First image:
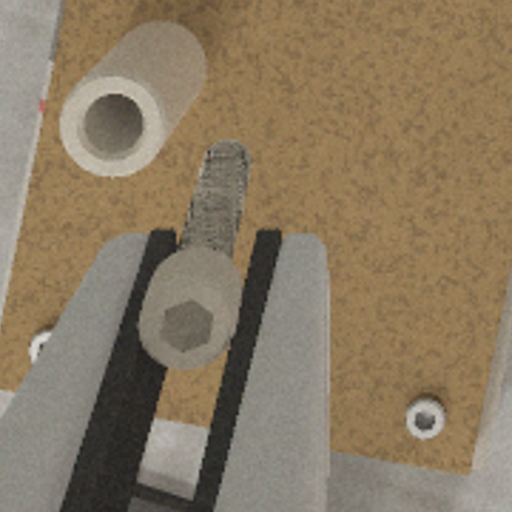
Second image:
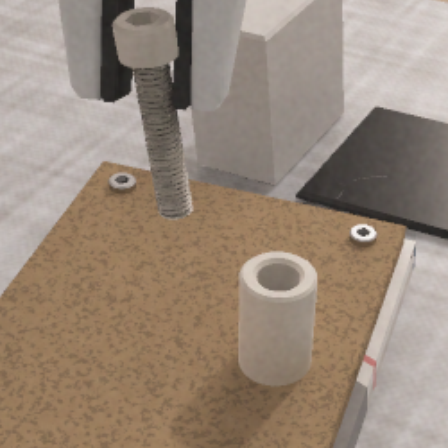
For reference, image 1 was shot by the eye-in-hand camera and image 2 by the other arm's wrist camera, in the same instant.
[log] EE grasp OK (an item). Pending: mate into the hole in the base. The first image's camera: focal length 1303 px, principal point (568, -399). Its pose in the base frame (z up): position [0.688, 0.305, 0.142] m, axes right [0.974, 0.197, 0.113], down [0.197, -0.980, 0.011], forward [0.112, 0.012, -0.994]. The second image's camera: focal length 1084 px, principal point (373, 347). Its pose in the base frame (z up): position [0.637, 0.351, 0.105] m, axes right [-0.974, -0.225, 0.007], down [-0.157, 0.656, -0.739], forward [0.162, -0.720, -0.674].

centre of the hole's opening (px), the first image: (111, 125)
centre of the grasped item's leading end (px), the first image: (227, 161)
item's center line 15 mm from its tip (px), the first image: (203, 259)
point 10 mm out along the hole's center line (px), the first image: (71, 174)
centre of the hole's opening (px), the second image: (278, 274)
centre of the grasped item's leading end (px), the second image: (175, 210)
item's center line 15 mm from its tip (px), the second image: (155, 91)
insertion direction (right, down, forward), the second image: [-0.09, 0.72, 0.69]
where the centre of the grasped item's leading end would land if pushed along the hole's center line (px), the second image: (178, 265)
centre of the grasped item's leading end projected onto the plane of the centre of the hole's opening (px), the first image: (249, 122)

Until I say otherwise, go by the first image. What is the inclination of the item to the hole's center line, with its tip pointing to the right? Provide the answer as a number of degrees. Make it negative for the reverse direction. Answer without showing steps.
-6.9

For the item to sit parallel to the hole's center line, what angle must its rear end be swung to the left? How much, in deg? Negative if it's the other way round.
+6.9

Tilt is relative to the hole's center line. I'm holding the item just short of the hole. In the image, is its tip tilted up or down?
Up

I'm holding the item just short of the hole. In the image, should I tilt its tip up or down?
Down

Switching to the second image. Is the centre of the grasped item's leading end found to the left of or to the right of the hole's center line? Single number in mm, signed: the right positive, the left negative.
-12.0

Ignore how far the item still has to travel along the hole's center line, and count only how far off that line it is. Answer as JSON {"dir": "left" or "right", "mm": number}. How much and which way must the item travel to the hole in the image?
{"dir": "right", "mm": 12.0}
